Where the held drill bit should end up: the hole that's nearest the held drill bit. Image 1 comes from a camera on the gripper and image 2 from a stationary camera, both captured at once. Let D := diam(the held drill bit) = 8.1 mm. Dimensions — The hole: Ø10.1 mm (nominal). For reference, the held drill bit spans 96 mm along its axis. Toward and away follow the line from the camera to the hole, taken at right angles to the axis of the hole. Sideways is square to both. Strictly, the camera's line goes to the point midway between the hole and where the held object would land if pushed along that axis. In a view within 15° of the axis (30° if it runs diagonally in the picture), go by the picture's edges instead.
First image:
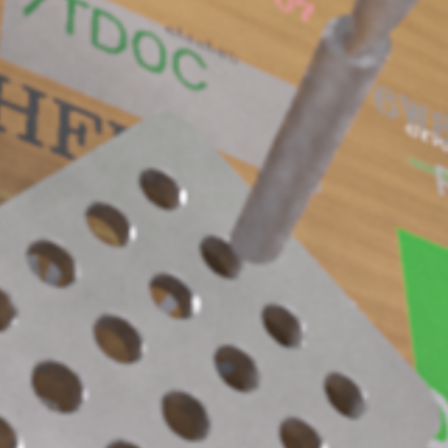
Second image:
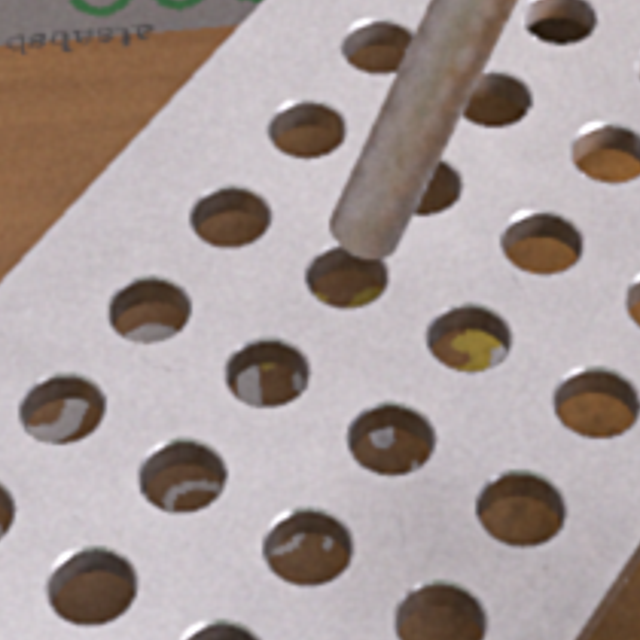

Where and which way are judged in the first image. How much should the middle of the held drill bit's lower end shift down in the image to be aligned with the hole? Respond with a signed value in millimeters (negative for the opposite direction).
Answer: -4.1
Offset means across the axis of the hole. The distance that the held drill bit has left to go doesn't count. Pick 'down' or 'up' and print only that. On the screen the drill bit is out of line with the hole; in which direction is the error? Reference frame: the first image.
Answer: down
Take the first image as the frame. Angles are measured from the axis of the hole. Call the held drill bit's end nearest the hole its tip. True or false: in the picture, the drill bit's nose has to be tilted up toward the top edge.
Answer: True
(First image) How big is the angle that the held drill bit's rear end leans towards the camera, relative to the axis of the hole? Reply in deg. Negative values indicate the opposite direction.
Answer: 16
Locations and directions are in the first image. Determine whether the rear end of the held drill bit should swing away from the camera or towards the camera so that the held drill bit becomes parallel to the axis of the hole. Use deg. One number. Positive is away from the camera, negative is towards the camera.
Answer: 16
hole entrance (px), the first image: [119, 337]
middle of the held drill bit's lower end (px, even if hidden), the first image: [254, 245]
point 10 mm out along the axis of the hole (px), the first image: [149, 308]
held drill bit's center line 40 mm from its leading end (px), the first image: [350, 53]
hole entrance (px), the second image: [391, 438]
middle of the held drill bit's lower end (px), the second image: [361, 237]
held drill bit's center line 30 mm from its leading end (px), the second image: [456, 36]
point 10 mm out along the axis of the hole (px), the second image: [391, 388]
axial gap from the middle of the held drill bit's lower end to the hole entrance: 34.6 mm
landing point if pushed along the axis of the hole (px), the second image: [363, 421]
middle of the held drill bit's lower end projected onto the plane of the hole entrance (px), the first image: [134, 356]
